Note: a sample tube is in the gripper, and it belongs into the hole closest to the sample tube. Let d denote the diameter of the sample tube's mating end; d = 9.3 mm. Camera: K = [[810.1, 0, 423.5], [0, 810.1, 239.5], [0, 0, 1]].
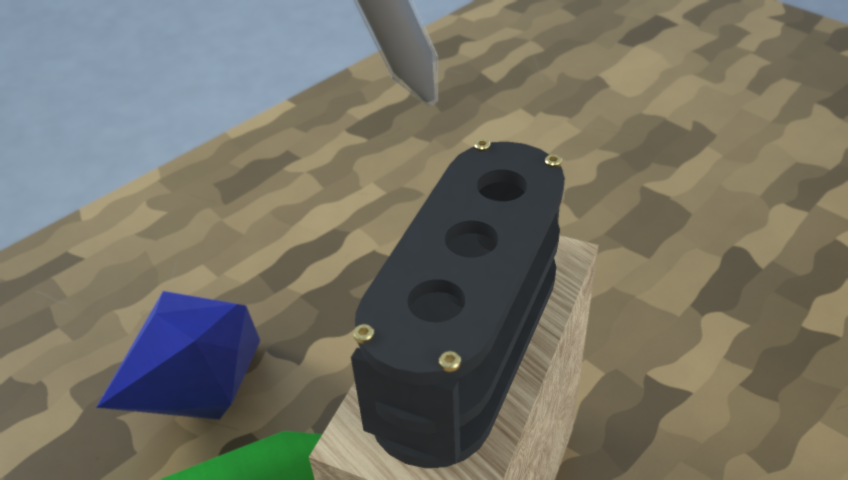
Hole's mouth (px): [436, 300]
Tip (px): [431, 102]
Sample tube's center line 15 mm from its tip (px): [398, 33]
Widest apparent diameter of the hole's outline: 58 px
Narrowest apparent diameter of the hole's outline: 43 px
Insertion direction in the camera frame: [0.05, 0.73, 0.69]
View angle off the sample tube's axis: 63°
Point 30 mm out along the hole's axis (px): [430, 198]
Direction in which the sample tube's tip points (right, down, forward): [0.39, 0.72, 0.58]
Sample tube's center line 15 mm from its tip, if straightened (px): [428, 30]
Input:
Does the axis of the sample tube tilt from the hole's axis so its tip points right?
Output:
Yes
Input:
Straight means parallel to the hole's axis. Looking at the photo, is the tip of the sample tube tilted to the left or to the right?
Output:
To the right.
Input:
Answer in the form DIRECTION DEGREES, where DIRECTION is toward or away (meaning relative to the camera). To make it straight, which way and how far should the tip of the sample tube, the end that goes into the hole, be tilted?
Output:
away 5
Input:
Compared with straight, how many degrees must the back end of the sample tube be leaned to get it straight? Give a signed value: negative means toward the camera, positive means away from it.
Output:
-5°
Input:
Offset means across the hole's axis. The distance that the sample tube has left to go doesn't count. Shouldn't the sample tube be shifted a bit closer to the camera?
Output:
Yes
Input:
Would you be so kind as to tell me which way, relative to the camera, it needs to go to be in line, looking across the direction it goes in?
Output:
Toward the camera
